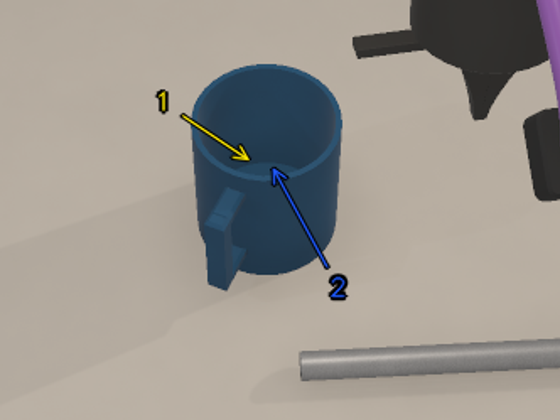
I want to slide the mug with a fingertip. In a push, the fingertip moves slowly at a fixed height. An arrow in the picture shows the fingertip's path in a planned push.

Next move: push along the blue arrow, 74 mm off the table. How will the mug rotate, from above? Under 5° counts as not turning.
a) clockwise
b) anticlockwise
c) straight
c
